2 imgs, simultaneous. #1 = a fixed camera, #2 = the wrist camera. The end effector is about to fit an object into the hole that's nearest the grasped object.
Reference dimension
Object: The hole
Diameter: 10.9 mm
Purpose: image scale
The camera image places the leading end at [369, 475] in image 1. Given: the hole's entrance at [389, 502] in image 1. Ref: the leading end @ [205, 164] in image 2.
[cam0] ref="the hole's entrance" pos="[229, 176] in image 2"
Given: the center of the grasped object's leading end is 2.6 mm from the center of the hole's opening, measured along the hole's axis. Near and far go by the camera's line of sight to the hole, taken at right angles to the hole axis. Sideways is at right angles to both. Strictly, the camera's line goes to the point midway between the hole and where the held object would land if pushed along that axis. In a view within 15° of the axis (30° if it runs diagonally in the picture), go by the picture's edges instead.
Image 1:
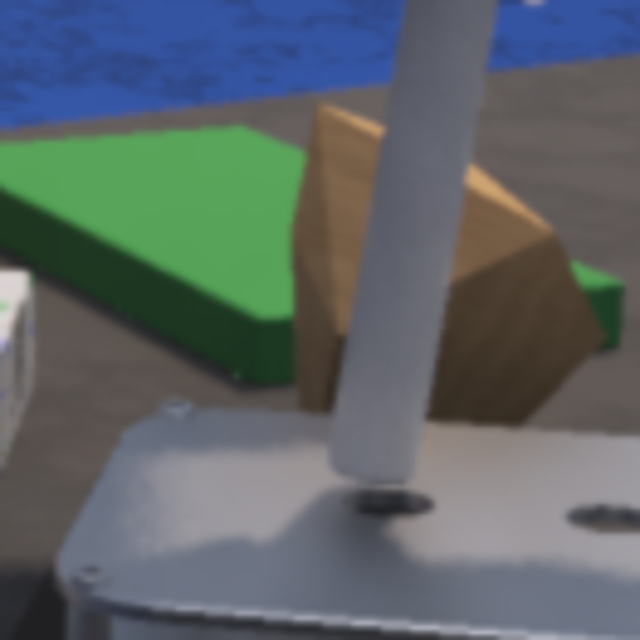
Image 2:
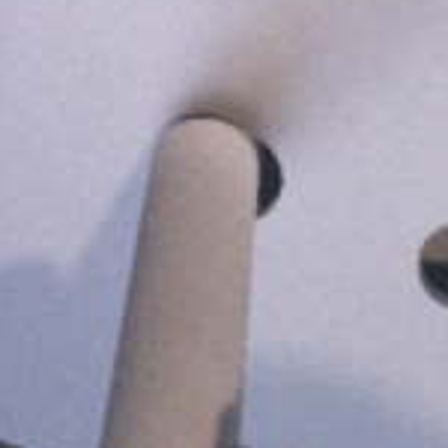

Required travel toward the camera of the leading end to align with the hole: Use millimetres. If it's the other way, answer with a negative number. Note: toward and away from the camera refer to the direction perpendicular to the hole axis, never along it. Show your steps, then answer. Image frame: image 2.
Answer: Image 2: leading end at [205, 164], hole at [229, 176]
Image 1: leading end at [369, 475], hole at [389, 502]
Let g be the gap along the axis, d the offset away from image 2's camera, and s the offset to the right in image 2
s ≈ -2.7 mm
In image 2 it looks -0.3 mm out along the axis: 0.51 g + 0.86 d + 0.01 s = -0.3
In image 1 it looks 3.1 mm out along the axis: 0.95 g - 0.3 d - 0.02 s = 3.1
Solving: g = 2.6 mm, d = -1.9 mm
Final answer: -1.9
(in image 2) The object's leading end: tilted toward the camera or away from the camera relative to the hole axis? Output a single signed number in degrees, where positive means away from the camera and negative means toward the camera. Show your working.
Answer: Leading end at [205, 164]
30 mm back along its center line: [186, 315]
If it were straight, that would be at [139, 328]
The difference has a component of 26.9 px toward the camera
At about 9.62 px/mm, that's 26.9 / 9.62 = 2.8 mm
Its rear end leans asin(2.8 / 30) = 5° that way, so its leading end points away from the camera
Final answer: +5
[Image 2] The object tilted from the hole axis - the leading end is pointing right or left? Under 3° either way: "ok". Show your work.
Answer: Leading end at [205, 164]
30 mm back along its center line: [186, 315]
If it were straight, that would be at [139, 328]
The difference has a component of 39.3 px right
At about 11.75 px/mm, that's 39.3 / 11.75 = 3.3 mm
Its rear end leans asin(3.3 / 30) = 6° that way, so its leading end points left
Final answer: left
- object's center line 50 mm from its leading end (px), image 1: [440, 63]
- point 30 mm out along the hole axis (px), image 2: [168, 339]
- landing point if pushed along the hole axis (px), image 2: [210, 152]
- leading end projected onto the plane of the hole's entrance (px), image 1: [368, 496]
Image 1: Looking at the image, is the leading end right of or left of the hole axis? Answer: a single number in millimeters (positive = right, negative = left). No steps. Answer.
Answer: -2.5
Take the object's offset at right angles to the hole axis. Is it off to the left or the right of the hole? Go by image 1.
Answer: left
